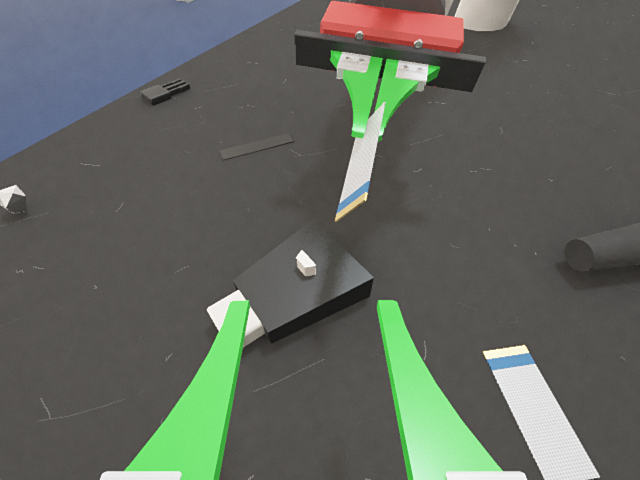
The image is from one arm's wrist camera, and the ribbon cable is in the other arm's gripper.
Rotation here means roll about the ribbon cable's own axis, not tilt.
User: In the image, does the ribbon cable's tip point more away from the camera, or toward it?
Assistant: Toward
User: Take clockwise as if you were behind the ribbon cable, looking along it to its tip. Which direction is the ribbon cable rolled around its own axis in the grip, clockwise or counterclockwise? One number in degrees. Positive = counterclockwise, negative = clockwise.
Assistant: 28
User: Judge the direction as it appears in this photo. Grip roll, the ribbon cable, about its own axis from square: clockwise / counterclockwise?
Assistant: Clockwise
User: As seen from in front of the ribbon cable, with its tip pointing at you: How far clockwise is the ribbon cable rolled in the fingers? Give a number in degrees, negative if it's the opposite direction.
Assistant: 28
